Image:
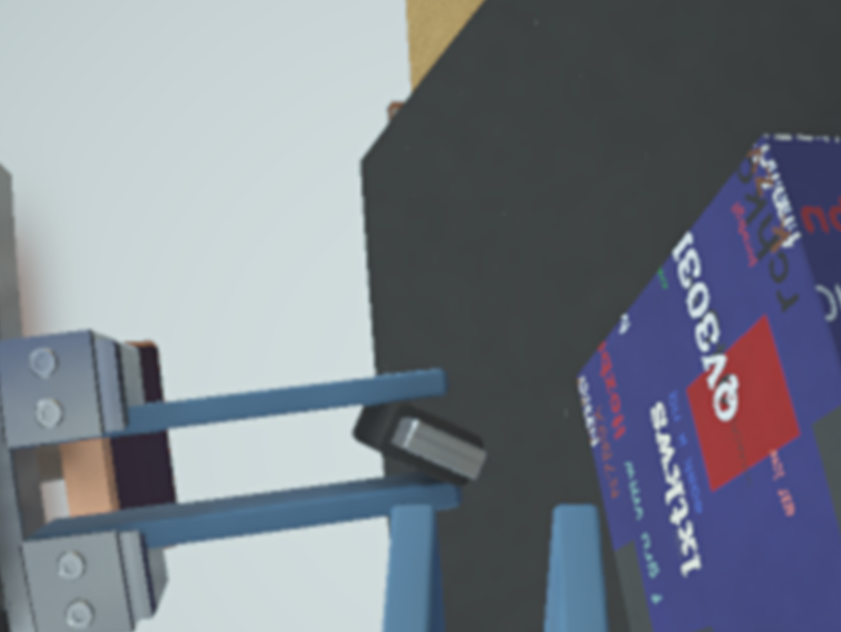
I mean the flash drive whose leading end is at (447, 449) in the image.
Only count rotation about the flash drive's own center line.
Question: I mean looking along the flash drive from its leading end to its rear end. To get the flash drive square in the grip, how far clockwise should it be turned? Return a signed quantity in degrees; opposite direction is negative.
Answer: -30.9
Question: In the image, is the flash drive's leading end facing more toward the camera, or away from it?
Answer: toward
